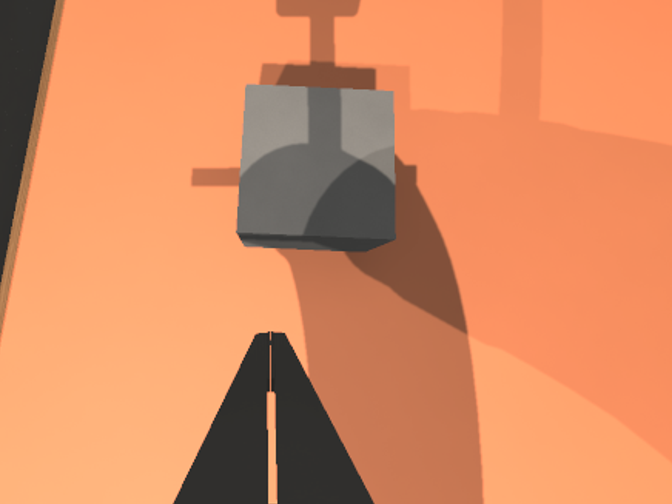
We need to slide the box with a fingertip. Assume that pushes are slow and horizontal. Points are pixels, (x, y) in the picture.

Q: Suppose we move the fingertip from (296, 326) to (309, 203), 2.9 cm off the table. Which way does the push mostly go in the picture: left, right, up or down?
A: up

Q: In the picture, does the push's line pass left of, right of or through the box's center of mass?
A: Through it

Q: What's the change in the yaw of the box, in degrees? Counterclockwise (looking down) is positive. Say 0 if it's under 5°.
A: 0
